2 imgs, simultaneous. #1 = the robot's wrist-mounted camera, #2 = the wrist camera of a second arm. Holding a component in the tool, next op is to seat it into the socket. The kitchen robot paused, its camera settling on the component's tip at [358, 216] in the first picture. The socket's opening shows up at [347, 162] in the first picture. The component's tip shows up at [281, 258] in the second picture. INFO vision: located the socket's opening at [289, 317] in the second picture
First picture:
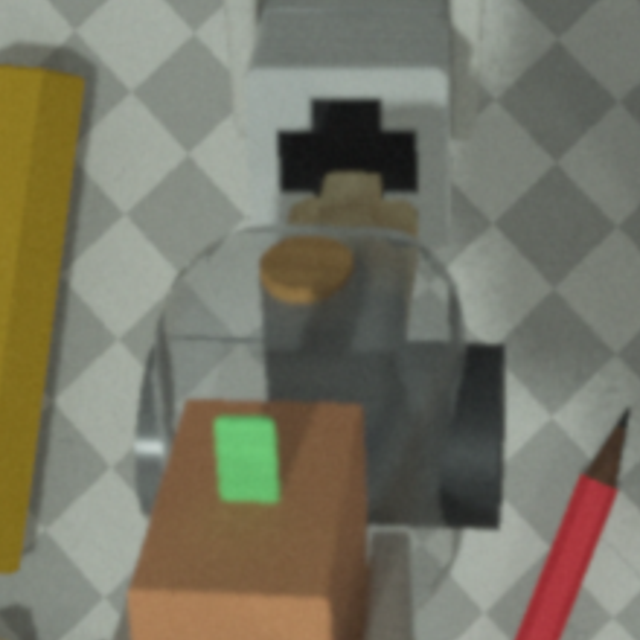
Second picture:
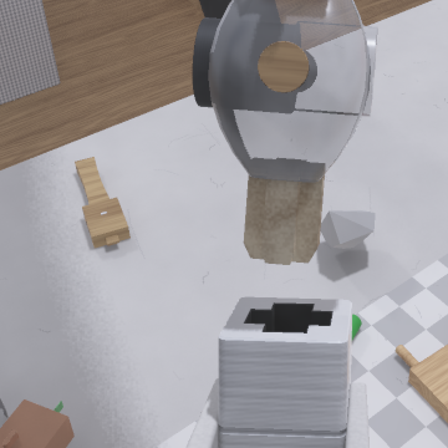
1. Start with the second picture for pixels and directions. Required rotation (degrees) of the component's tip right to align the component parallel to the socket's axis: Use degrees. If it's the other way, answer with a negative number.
+3.8

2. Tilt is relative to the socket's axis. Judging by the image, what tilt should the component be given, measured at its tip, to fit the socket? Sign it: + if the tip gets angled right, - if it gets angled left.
3.8°

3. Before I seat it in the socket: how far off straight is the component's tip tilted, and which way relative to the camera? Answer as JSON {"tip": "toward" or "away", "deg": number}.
{"tip": "toward", "deg": 4.0}

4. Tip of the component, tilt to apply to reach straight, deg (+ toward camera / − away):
-4.0°

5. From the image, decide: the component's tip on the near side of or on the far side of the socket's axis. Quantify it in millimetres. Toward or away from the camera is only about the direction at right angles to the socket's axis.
far side, 1.2 mm

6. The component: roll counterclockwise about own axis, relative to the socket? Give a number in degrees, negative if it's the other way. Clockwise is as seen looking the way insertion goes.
-0.2

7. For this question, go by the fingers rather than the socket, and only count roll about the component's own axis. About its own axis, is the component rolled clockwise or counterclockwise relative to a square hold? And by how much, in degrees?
counterclockwise, 0.1°
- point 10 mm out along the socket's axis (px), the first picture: [342, 199]
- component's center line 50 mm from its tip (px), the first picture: [299, 501]
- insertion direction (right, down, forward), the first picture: [0.02, -0.35, 0.94]
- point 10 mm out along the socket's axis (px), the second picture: [289, 270]
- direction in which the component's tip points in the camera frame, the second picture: [-0.08, 1.00, 0.05]
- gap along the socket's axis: 12.2 mm
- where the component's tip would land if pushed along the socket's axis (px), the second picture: [280, 315]
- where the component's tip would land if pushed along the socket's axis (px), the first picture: [363, 169]

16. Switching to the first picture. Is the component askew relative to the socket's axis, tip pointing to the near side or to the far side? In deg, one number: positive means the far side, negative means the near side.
-4.9

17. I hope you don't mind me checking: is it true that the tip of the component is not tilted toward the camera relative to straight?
No
